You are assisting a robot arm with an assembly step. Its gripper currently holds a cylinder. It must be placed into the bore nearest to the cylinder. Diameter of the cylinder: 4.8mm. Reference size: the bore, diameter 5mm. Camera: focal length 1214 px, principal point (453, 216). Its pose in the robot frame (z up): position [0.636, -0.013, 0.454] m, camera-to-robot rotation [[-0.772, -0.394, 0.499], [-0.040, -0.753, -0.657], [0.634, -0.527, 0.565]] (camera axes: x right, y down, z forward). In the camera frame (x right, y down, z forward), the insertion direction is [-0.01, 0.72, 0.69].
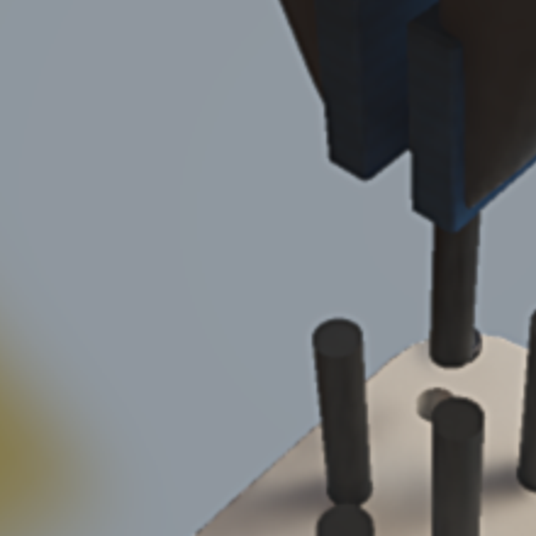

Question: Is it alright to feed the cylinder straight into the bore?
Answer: No. Swing the cylinder's back end 5.8° closer to the camera, pivoting on its leading end. Move the cylinder 1.5 mm left. Then slide it straight in.
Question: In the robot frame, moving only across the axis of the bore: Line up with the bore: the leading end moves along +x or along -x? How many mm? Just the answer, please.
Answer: 1.0 mm +x
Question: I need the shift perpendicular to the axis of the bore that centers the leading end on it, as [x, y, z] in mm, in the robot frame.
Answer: [1.0, 0.1, -1.2]
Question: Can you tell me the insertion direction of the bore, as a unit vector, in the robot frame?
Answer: [0.07, -1.00, 0.00]
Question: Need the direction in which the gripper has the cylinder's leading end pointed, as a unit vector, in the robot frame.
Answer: [0.02, -1.00, -0.09]
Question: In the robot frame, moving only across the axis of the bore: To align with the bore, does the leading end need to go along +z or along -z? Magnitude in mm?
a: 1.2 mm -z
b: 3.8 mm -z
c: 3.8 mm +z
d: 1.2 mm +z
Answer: a
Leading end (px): (450, 353)
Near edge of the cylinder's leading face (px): (450, 369)
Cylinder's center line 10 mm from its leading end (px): (453, 284)
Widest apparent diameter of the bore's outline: 44 px
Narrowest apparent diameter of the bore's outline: 35 px
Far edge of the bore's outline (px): (436, 387)
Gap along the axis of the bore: 8.6 mm
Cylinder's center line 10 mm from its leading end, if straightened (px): (451, 290)
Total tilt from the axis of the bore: 6.0°
